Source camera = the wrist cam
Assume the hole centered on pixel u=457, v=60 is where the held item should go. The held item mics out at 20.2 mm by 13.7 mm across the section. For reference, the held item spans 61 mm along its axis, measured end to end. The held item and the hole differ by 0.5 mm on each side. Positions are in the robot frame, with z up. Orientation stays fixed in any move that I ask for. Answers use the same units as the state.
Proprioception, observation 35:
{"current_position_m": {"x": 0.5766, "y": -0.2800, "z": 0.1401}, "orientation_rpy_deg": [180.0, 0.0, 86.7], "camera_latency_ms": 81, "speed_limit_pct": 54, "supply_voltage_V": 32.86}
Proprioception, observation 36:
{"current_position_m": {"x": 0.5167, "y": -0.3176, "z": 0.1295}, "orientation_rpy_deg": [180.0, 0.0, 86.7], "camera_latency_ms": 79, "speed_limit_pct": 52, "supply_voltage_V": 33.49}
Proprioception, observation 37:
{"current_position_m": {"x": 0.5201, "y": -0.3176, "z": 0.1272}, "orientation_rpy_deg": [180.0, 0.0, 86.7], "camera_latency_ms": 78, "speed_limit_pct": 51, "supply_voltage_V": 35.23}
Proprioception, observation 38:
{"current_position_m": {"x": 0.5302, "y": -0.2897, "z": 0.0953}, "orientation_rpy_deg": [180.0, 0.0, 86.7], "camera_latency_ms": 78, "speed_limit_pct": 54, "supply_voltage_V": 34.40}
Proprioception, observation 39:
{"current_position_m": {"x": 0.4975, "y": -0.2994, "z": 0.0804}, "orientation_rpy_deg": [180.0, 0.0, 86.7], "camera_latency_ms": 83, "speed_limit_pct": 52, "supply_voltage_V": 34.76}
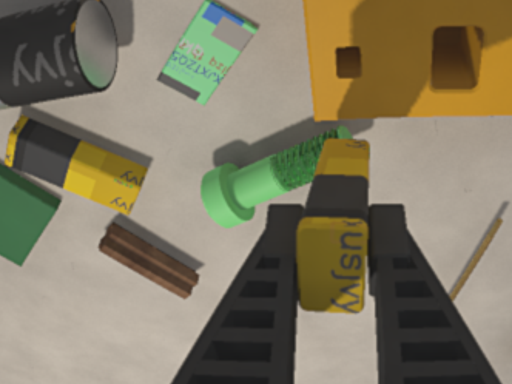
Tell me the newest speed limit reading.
52%
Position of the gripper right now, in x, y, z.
{"x": 0.4975, "y": -0.2994, "z": 0.0804}
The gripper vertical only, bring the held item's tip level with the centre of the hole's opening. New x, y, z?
{"x": 0.4975, "y": -0.2994, "z": 0.0682}
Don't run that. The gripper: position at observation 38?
{"x": 0.5302, "y": -0.2897, "z": 0.0953}
